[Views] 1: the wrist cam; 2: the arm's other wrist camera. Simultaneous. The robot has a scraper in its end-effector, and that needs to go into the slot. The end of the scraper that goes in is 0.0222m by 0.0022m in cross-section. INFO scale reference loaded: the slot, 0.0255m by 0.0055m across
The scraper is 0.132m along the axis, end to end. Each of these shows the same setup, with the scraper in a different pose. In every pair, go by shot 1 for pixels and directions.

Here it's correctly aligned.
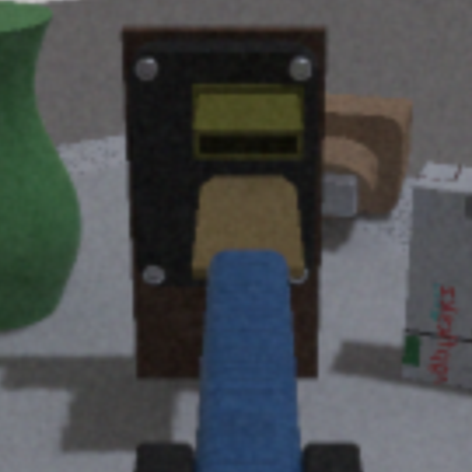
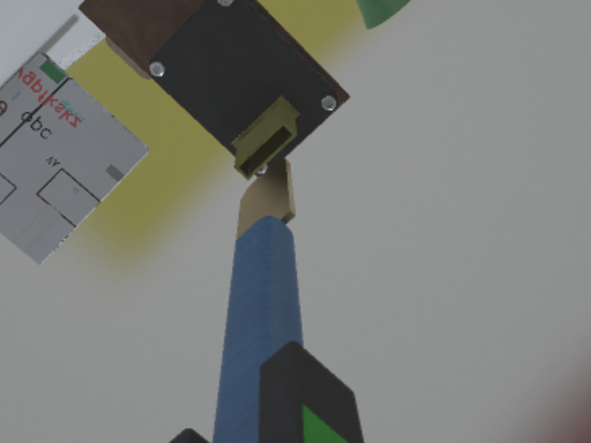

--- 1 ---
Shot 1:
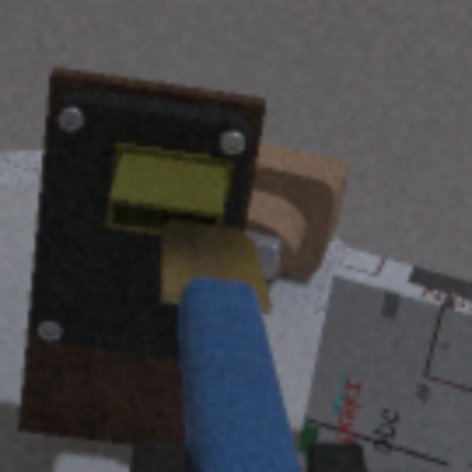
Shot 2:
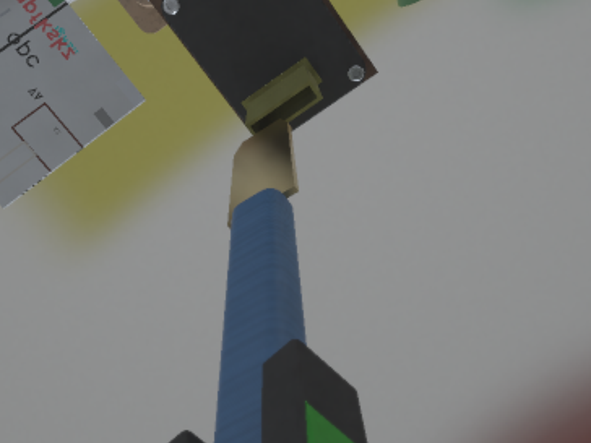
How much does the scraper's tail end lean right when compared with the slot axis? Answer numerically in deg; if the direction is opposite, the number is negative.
4
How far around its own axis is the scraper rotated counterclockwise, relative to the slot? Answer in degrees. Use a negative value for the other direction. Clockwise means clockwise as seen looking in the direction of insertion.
-1
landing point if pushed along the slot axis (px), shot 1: (205, 223)
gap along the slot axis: 0.20 cm

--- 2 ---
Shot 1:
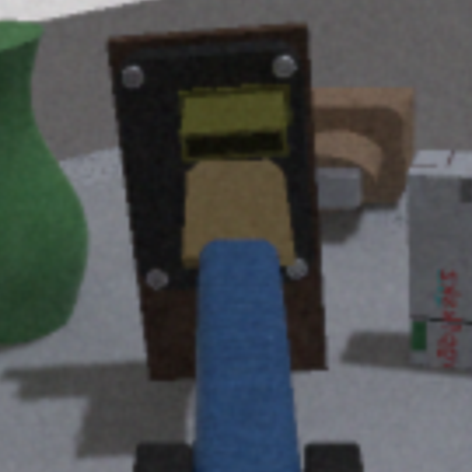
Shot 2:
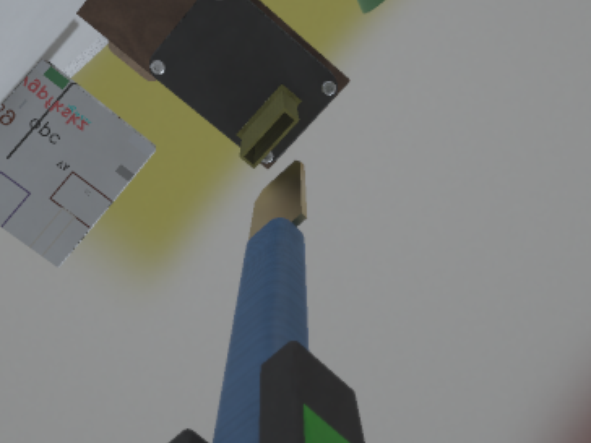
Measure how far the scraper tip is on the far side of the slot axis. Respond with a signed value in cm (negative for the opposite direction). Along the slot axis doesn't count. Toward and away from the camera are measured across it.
-0.61
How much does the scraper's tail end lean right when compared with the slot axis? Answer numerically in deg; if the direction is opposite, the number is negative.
2
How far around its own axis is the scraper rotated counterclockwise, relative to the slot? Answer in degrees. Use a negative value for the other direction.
-4
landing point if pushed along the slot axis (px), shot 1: (236, 123)
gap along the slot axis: 2.84 cm
